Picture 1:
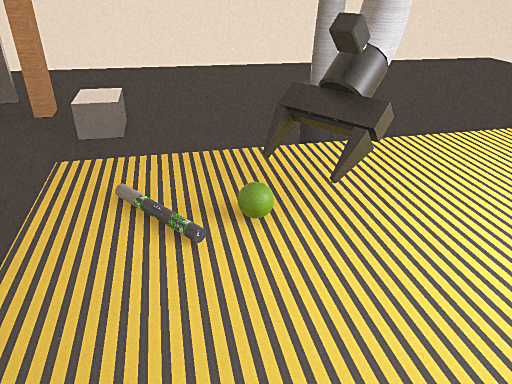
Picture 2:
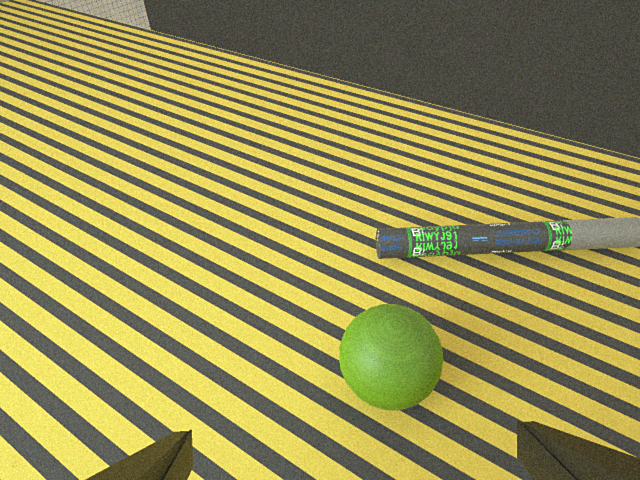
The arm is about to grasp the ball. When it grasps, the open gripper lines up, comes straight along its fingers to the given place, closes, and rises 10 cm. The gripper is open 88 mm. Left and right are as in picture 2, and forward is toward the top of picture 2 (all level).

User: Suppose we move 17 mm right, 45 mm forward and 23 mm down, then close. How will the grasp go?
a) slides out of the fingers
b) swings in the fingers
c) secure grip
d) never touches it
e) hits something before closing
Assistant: c

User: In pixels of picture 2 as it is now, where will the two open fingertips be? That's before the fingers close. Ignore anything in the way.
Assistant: (275, 350) and (507, 344)

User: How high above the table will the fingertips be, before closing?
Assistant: 27 mm
